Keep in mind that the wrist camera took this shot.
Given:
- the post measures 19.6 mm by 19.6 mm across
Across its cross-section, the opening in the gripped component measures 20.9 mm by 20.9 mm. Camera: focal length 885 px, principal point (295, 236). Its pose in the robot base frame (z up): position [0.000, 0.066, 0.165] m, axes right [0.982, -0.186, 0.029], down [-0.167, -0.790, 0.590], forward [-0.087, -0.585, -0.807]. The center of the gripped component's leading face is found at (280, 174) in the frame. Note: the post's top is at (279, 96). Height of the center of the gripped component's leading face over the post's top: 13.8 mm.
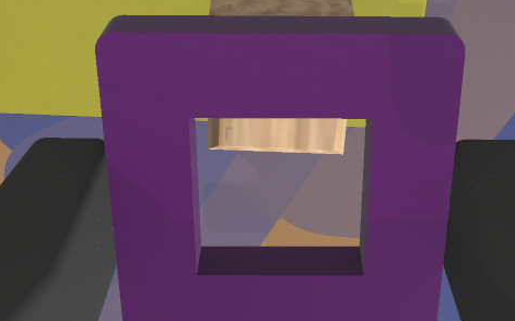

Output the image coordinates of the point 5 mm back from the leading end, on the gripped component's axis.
(280, 191)
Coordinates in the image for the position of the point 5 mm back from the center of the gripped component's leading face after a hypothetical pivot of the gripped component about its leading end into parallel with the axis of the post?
(281, 196)
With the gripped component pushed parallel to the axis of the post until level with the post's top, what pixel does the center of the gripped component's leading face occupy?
(279, 121)
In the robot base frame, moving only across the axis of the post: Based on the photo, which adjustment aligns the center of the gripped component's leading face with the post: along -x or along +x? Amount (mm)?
+x, 0.8 mm
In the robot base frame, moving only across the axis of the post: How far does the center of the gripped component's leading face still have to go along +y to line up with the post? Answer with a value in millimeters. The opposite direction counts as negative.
3.9
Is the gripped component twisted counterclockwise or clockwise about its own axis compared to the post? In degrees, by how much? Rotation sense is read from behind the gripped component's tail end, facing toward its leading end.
counterclockwise, 3°
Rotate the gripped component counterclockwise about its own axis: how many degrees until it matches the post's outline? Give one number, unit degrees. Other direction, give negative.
-3
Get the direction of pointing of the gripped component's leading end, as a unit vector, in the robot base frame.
[-0.01, -0.13, -0.99]
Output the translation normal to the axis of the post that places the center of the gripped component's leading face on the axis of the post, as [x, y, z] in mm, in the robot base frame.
[0.8, 3.9, 0.0]
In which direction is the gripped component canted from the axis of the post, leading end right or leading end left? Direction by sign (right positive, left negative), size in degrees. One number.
1
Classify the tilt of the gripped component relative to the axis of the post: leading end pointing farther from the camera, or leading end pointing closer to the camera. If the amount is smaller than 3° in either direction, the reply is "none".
farther
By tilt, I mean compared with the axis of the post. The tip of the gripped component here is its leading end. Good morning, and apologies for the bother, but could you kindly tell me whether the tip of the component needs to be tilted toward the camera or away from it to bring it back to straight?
Toward
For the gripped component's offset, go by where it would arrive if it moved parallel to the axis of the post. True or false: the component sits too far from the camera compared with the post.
True
